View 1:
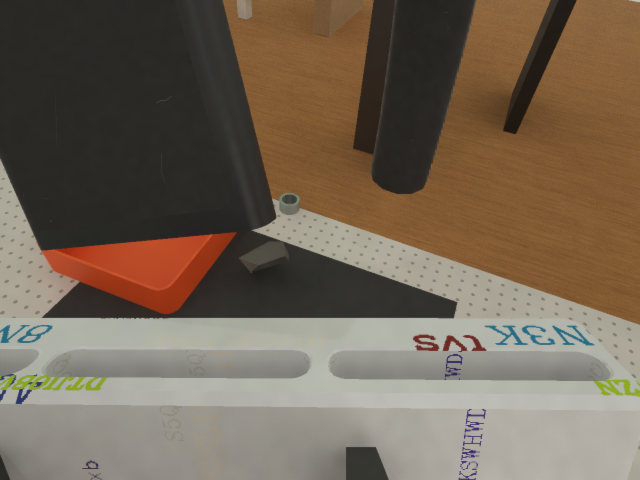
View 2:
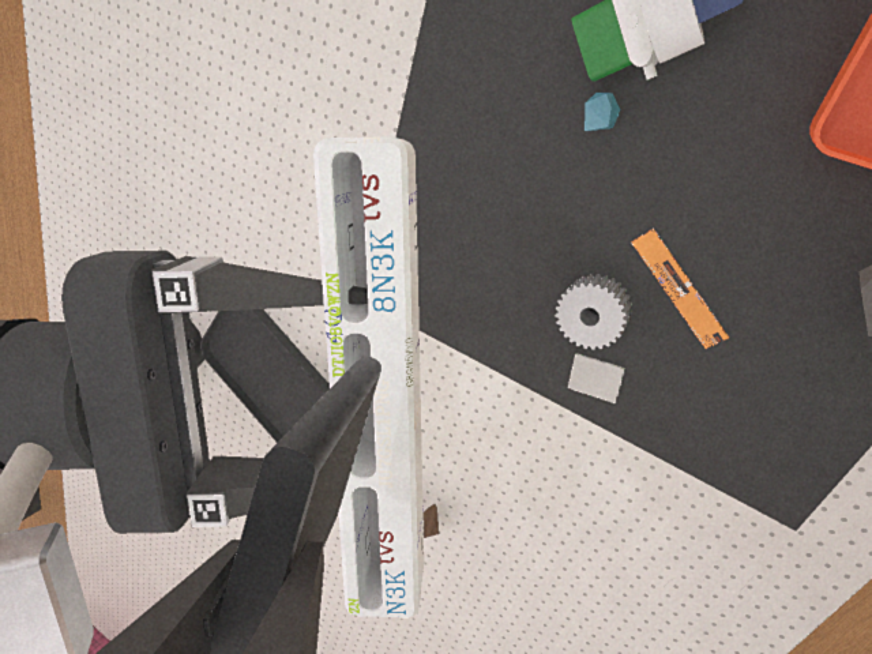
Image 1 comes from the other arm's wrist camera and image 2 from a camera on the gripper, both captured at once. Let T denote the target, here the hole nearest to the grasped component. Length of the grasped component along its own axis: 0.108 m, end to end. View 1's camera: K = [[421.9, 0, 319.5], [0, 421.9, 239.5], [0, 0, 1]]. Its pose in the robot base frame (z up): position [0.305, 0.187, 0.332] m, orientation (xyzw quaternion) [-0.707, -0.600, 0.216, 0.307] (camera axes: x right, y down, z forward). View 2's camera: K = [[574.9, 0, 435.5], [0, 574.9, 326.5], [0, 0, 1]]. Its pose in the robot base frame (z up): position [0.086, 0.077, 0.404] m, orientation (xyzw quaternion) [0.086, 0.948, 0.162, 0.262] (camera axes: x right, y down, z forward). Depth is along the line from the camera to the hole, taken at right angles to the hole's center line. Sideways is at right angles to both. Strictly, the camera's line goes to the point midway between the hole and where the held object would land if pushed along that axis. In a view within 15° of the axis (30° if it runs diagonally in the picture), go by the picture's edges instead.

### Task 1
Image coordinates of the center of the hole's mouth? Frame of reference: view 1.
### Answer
(178, 361)

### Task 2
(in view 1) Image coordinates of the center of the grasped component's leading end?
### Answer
(147, 234)

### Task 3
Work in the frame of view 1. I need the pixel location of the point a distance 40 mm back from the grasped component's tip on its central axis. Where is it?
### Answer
(82, 50)

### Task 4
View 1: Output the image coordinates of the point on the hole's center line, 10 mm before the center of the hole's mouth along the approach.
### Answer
(172, 328)

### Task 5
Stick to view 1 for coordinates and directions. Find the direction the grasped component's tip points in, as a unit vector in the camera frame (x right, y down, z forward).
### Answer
[0.20, 0.93, 0.31]

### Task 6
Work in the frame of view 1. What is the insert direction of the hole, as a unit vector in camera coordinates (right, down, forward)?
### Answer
[0.02, 0.93, 0.36]

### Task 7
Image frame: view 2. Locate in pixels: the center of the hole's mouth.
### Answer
(359, 408)

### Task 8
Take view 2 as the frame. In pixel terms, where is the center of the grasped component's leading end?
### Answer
(346, 440)

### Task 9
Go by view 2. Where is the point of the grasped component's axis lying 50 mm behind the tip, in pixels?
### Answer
(316, 492)

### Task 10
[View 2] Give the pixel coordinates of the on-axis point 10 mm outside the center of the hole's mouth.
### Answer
(355, 418)

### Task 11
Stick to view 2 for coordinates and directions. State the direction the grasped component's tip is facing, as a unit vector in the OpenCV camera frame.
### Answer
[0.02, -0.10, 0.99]

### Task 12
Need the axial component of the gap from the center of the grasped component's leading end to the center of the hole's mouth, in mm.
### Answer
34.3 mm

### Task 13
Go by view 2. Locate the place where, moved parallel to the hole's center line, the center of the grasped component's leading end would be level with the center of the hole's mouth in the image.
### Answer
(362, 403)

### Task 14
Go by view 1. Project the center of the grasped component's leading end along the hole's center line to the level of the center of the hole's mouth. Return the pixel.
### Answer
(169, 358)

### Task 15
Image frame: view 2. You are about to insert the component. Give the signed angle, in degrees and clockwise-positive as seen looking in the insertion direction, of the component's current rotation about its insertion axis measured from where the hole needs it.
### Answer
+17°

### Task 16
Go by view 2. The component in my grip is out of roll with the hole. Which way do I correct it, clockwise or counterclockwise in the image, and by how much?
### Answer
Counterclockwise, by 17°.

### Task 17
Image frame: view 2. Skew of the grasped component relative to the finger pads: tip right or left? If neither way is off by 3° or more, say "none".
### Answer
none

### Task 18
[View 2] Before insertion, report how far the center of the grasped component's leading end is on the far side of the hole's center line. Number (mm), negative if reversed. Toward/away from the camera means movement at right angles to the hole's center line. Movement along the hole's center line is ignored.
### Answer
-3.1

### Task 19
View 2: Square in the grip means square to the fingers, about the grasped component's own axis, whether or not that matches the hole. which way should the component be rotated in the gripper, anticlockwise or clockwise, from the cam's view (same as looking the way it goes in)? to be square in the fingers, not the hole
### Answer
anticlockwise

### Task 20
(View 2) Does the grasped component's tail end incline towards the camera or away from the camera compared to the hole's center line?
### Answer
towards

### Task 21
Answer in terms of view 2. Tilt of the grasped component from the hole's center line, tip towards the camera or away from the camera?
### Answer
away
